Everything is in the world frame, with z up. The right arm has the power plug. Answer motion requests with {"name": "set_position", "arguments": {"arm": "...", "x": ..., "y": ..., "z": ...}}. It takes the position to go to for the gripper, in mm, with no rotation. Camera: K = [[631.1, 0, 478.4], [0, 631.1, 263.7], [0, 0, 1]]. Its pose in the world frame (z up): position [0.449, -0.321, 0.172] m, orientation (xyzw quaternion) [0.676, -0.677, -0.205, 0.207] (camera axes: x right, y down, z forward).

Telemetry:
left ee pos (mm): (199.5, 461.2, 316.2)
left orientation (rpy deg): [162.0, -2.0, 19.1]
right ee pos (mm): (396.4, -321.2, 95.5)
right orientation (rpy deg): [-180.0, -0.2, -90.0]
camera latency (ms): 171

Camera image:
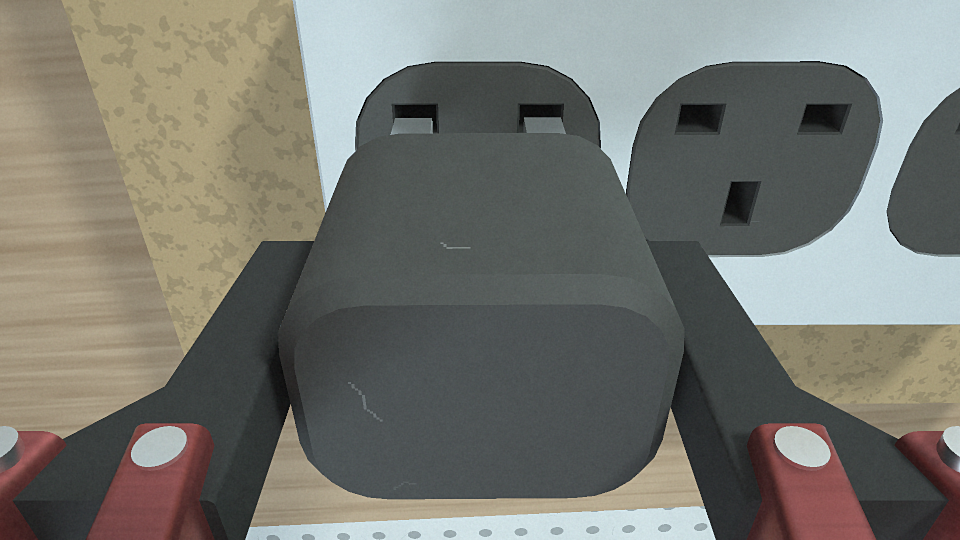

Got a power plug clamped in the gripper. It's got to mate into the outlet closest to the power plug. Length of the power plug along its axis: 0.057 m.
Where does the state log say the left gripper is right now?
(199.5, 461.2, 316.2)
